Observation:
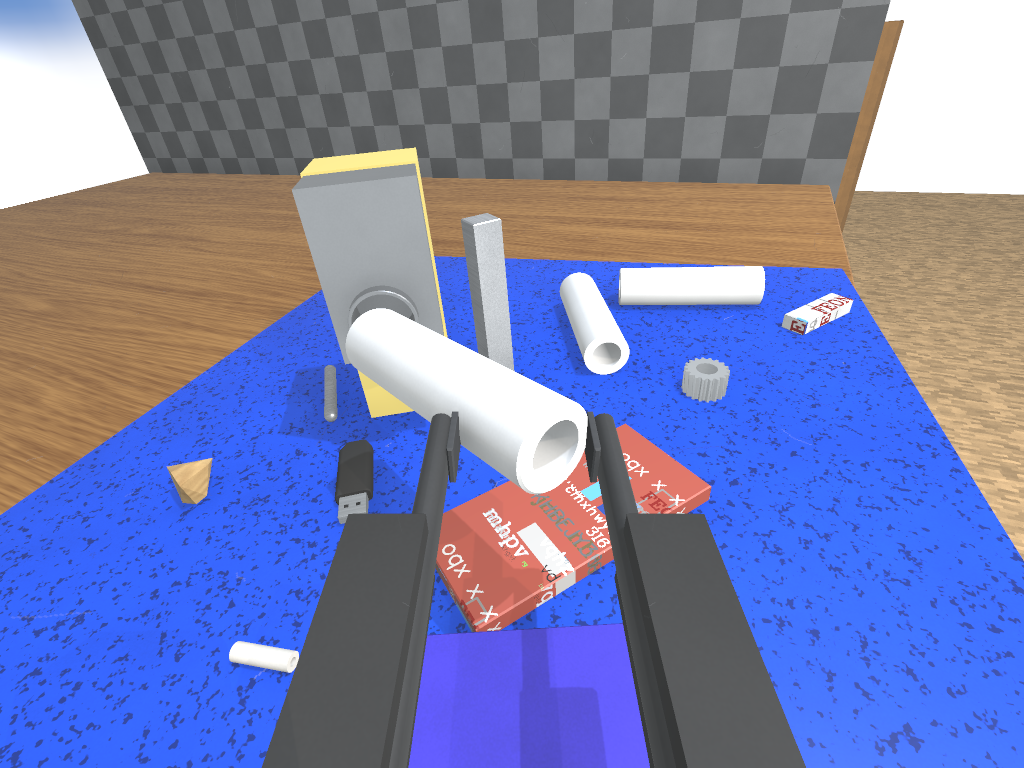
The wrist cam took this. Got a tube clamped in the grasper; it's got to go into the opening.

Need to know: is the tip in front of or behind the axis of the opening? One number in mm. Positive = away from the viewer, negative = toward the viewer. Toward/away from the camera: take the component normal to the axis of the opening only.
-4.2

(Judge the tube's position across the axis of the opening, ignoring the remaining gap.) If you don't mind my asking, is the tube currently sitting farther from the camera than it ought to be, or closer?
closer

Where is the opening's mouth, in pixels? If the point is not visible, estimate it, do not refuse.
(383, 323)

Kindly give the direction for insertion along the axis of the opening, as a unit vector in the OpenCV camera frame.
[-0.17, -0.54, 0.82]

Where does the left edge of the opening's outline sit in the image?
(351, 319)

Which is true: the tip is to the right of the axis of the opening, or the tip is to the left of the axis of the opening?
left

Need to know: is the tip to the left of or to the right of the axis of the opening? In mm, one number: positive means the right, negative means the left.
-1.4

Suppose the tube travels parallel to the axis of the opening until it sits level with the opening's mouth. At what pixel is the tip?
(381, 314)

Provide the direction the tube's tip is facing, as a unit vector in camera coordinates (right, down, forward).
[-0.66, -0.35, 0.67]

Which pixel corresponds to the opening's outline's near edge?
(386, 294)

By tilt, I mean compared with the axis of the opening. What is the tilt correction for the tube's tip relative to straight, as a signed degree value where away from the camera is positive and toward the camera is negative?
-12°

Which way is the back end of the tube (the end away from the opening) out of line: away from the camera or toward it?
Toward it

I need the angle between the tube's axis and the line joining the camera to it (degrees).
33

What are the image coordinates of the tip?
(378, 341)

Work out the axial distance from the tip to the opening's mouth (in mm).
25.4

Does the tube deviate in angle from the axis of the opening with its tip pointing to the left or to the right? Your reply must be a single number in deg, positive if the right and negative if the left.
-29

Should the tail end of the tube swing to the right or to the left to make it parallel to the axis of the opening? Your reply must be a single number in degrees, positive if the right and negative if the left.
-29

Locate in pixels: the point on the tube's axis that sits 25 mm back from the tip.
(411, 362)

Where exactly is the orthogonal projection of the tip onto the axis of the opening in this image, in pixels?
(381, 351)

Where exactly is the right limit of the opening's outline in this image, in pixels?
(415, 327)
